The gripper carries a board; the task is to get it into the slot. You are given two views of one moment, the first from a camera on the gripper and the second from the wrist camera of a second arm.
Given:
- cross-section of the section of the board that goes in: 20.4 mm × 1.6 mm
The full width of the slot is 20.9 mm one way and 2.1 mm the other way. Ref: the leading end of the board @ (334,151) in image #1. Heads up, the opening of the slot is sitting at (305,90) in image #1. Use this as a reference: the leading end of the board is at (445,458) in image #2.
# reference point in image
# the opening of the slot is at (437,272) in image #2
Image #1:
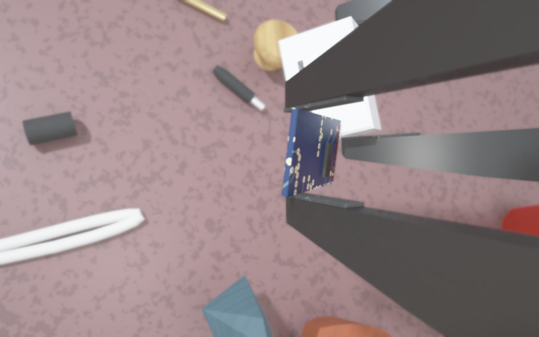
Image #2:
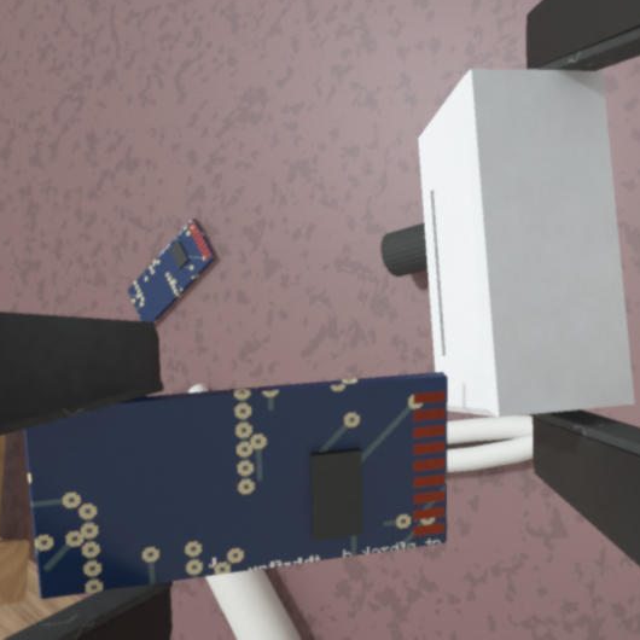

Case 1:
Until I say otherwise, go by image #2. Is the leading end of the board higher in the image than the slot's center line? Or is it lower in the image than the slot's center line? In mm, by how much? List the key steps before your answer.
Leading end at (445,458), slot at (437,272)
Gap along the axis ≈ 2.1 mm
Pushed straight in, it lands at (463,456)
Its miss has a component of 185.2 px down in the image
Scale that way ≈ 8.37 px/mm
Offset = 185.2 / 8.37 = 22.1 mm
=> 22.1 mm lower
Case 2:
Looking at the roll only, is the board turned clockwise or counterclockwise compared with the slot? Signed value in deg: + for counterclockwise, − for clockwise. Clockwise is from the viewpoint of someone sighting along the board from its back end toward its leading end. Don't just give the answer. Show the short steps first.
Across its leading end, its midline runs from (445,539) to (446,373)
Matched to the slot, that would run from (452,549) to (439,369)
So it's rolled about 19° clockwise
=> -19
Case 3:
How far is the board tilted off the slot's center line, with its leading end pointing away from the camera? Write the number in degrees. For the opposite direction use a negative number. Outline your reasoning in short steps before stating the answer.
Leading end at (445,458)
30 mm back along its center line: (169,489)
If it were straight, that would be at (170,487)
The difference has a component of 1.0 px closer to the camera
At about 1.33 px/mm, that's 1.0 / 1.33 = 0.8 mm
Its back end leans asin(0.8 / 30) = 2° that way, so its leading end points farther from the camera
=> 2
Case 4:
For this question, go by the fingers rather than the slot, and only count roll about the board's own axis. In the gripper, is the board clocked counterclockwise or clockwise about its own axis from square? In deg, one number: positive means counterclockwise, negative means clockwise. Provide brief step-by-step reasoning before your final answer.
Across its leading end, its midline runs from (445,539) to (446,373)
Square in the fingers, that would run from (448,544) to (443,370)
So it's rolled about 8° clockwise
=> -8
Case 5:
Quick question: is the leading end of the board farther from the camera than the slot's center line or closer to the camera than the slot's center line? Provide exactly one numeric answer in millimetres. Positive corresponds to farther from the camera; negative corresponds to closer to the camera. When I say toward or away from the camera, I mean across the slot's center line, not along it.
-6.5
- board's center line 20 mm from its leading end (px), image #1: (317,152)
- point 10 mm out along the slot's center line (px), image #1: (295,86)
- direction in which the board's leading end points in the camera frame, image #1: [0.39, -0.03, 0.92]
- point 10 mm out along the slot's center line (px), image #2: (357,276)
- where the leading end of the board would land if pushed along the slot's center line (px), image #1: (336,151)
